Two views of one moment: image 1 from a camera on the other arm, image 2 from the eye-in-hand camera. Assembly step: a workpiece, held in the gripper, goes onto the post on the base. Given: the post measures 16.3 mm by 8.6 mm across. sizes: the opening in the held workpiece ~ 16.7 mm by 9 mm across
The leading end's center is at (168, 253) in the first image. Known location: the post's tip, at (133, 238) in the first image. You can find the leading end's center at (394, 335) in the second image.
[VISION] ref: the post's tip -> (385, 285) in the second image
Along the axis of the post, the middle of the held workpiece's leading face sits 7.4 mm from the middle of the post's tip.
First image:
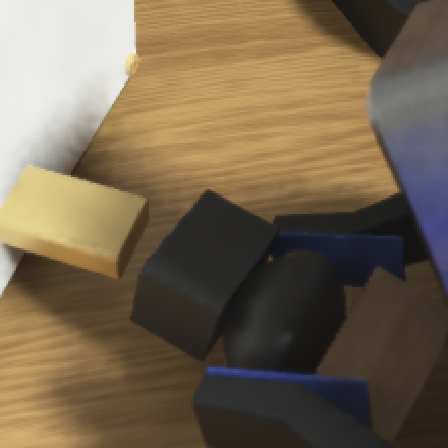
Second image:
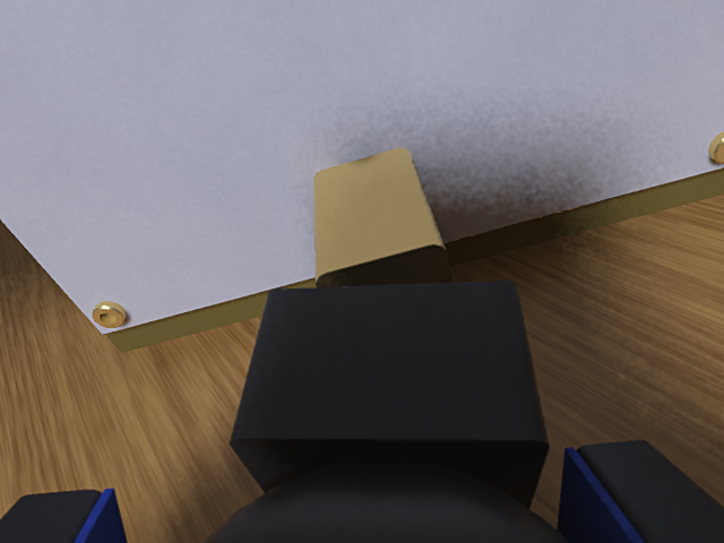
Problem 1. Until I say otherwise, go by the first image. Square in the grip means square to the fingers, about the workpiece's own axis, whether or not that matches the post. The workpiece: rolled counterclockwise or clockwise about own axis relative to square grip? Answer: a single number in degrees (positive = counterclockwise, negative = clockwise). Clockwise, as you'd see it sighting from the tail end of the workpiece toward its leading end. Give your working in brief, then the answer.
Across its leading end, its midline runs from (134, 296) to (200, 215)
Square in the fingers, that would run from (135, 290) to (198, 221)
So it's rolled about 7° counterclockwise
=> +7
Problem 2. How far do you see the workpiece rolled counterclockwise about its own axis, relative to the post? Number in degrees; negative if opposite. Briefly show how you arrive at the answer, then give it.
Across its leading end, its midline runs from (134, 296) to (200, 215)
Matched to the post, that would run from (133, 301) to (201, 210)
So it's rolled about 8° clockwise
=> -8
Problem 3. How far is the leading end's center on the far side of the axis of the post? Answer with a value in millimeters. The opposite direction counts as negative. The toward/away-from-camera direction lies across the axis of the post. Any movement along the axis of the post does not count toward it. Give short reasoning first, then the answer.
The first image: leading end at (168, 253), post at (133, 238)
The second image: leading end at (394, 335), post at (385, 285)
Let g be the gap along the axis, d the offset away from the first image's camera, and s the offset downward in the first image
s ≈ 0.8 mm
In the first image it looks 7.4 mm out along the axis: 0.97 g + 0.25 d = 7.4
In the second image it looks -0.1 mm across the axis (right is positive): 0.62 d - 0.78 s = -0.1
Solving: g = 7.4 mm, d = 0.8 mm
=> +0.8
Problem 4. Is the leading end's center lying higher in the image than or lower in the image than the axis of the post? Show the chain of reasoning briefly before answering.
Leading end at (168, 253), post at (133, 238)
Gap along the axis ≈ 7.4 mm
Pushed straight on, it lands at (133, 242)
Its miss has a component of 3.9 px toward the bottom of the picture
Scale that way ≈ 5.09 px/mm
Offset = 3.9 / 5.09 = 0.8 mm
=> Lower
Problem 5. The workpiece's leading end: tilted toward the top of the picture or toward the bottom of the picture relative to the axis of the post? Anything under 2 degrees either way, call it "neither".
Up
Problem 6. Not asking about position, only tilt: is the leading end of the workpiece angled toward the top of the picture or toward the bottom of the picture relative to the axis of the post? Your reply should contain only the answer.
Up
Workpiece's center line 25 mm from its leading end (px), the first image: (280, 318)
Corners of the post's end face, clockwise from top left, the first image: (148, 194), (149, 221), (118, 283), (115, 258)
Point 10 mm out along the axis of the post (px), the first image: (181, 253)
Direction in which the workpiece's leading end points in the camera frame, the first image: [-0.85, -0.51, 0.13]
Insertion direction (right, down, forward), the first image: [-0.93, -0.33, 0.15]
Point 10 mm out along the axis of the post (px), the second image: (397, 345)
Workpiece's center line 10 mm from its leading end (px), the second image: (392, 417)
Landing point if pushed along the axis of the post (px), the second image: (386, 292)
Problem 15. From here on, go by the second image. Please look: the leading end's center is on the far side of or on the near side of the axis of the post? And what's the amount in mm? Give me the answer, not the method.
1.2 mm to the far side
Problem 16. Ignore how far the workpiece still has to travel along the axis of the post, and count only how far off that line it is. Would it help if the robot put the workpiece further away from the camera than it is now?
No
